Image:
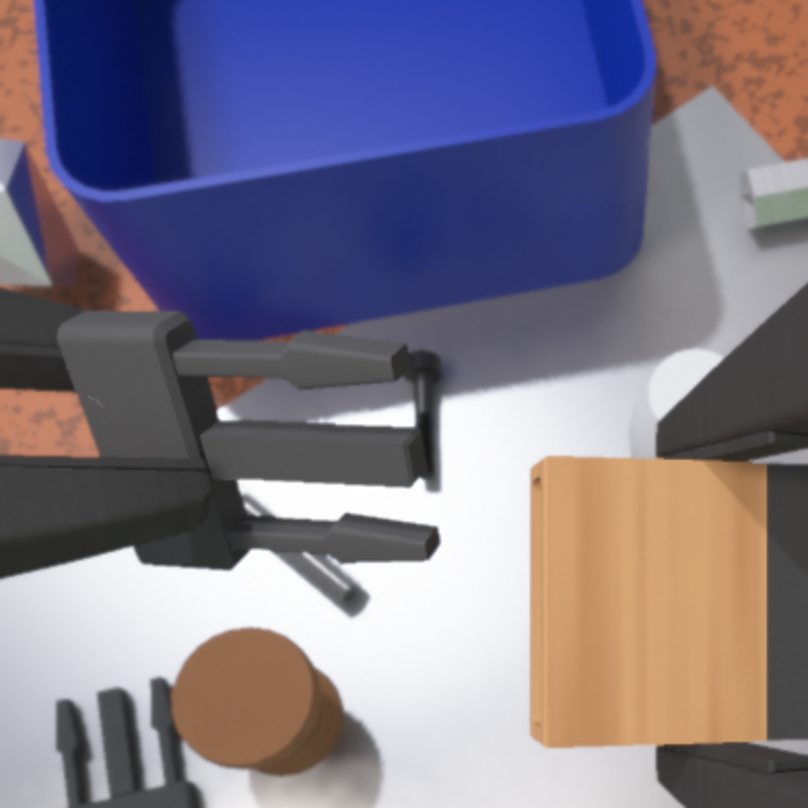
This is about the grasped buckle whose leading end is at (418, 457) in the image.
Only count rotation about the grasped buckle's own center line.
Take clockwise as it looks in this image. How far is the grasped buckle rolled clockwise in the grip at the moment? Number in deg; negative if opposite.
30

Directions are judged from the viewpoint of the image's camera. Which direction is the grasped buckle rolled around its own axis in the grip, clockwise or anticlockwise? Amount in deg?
Clockwise, 30°
